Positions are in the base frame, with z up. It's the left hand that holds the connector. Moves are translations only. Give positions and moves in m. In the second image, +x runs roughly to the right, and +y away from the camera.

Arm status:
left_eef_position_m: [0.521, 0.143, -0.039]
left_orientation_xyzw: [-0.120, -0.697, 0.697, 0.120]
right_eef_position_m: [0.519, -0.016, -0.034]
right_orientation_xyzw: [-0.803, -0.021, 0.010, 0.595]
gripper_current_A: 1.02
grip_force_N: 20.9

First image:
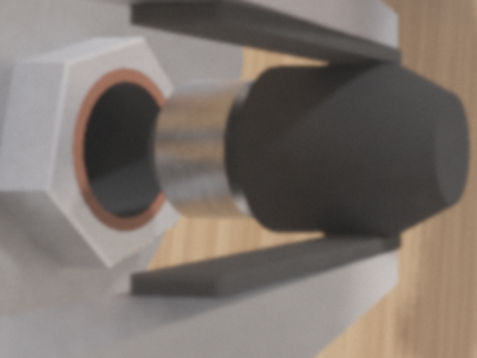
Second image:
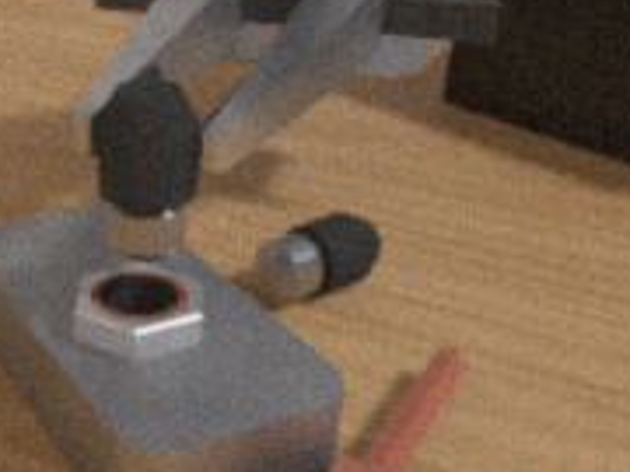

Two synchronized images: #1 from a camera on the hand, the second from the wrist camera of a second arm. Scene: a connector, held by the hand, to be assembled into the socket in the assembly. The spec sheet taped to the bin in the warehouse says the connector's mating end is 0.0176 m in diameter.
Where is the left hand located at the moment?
[0.521, 0.143, -0.039]
